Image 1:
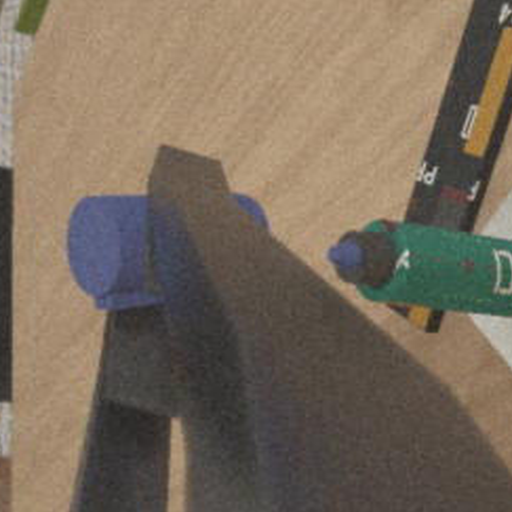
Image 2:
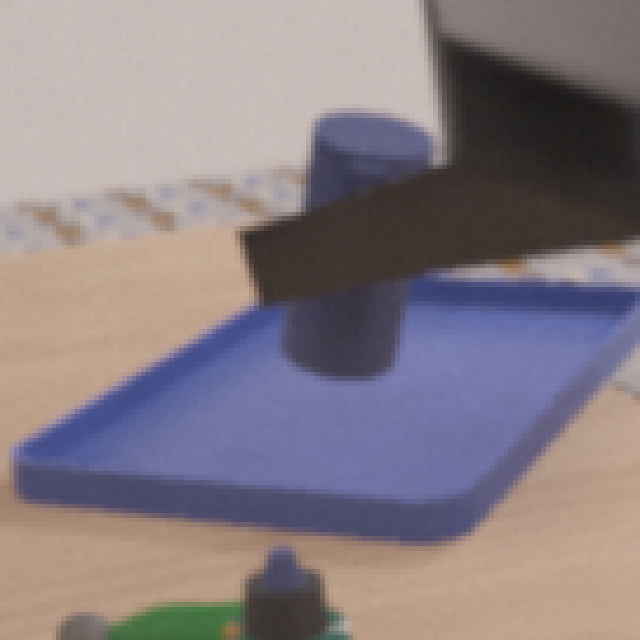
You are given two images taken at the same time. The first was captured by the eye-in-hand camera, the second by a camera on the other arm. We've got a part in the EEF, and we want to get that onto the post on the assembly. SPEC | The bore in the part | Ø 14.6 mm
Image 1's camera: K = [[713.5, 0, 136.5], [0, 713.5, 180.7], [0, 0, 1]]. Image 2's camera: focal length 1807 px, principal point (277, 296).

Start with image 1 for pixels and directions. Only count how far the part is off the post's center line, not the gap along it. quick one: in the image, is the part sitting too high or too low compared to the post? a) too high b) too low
a
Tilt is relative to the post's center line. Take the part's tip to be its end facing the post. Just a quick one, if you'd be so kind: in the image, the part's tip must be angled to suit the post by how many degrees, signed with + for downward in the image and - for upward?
+8.6°
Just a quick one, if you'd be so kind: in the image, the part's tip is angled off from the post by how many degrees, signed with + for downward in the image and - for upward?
-8.6°
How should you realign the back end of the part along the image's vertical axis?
Tilt it up
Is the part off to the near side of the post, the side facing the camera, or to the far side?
near
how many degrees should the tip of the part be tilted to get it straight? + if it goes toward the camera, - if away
+14.0°
